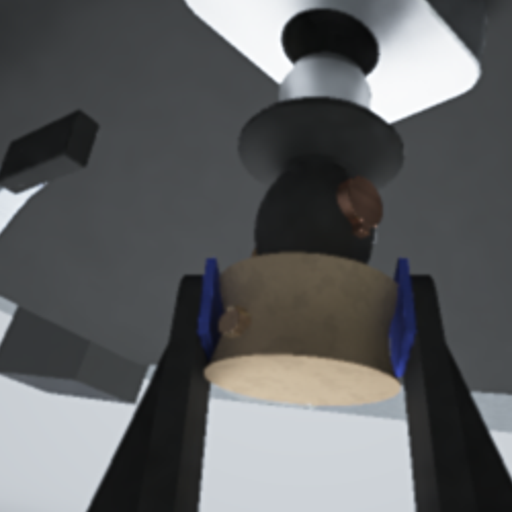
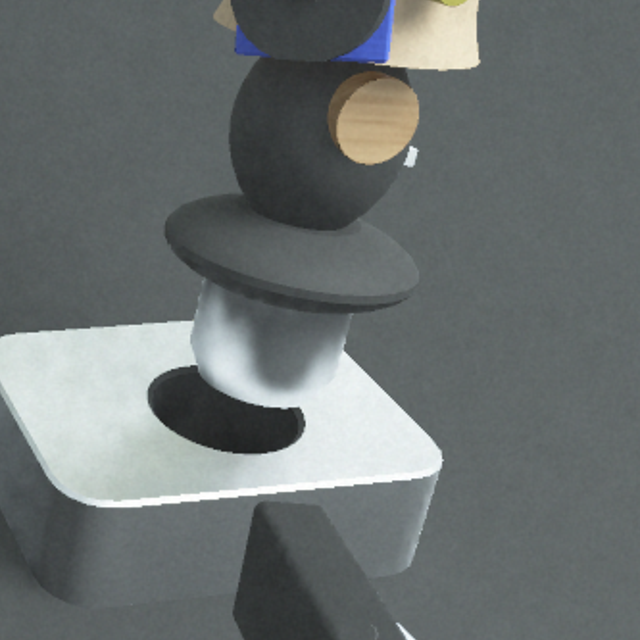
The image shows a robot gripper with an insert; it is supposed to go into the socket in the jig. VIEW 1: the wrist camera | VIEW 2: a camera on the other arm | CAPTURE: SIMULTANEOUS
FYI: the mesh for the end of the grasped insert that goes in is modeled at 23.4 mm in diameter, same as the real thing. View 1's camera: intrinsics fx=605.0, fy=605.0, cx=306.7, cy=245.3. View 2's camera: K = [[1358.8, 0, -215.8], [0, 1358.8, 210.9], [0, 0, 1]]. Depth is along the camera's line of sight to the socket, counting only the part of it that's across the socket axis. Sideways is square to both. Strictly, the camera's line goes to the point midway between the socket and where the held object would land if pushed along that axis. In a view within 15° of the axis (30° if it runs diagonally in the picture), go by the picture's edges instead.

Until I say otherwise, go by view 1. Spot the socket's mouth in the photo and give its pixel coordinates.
(329, 49)
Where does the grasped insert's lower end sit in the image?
(326, 79)
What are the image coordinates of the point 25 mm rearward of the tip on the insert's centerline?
(320, 160)
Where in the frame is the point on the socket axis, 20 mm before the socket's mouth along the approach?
(312, 110)
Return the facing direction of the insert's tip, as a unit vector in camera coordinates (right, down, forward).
[0.08, -0.89, 0.44]
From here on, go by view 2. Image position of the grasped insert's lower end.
(255, 381)
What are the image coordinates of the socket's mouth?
(225, 407)
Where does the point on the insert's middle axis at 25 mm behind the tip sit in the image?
(290, 242)
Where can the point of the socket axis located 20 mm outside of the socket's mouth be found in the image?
(246, 306)
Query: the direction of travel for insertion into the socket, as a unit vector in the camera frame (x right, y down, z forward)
[-0.03, 0.89, 0.45]
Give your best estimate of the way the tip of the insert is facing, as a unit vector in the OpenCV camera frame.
[-0.11, 0.94, 0.33]
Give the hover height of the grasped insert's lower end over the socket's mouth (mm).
6.4
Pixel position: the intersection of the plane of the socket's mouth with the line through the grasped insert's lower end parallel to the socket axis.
(248, 413)
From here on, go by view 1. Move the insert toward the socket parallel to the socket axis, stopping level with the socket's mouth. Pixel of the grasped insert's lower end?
(332, 60)
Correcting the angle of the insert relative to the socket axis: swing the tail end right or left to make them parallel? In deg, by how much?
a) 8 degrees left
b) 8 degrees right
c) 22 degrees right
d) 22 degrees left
a
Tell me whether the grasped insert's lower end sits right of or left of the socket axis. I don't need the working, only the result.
Right
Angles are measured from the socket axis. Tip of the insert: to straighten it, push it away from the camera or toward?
Toward
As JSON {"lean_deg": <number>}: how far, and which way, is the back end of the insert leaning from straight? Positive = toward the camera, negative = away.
{"lean_deg": 2}
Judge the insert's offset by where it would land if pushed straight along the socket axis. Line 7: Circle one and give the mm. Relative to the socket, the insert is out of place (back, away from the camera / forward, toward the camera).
Back, away from the camera, 3.5 mm
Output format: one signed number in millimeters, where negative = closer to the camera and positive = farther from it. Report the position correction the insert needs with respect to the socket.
-3.5
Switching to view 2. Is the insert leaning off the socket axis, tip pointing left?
Yes
